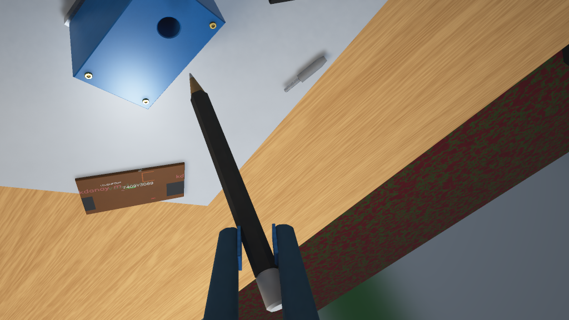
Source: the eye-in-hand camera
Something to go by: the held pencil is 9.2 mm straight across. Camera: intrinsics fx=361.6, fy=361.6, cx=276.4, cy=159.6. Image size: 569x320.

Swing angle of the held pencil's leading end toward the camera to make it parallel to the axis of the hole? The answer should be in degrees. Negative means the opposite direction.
-1
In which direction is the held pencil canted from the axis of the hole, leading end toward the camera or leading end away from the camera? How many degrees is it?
toward, 1°
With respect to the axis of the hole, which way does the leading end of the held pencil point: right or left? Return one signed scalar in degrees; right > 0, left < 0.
-1
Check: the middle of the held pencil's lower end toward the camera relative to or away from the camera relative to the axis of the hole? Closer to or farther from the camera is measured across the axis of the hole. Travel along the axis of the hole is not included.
away
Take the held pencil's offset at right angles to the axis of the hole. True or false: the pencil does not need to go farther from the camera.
True
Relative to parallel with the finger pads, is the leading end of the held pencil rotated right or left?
left
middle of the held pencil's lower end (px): (190, 73)
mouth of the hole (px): (169, 27)
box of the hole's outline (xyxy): [157, 17, 180, 37]
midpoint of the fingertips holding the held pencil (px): (256, 232)
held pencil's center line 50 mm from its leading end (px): (216, 142)
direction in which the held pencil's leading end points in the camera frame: [-0.37, -0.76, 0.54]
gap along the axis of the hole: 23.8 mm
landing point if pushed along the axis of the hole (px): (180, 47)
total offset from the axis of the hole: 14.0 mm
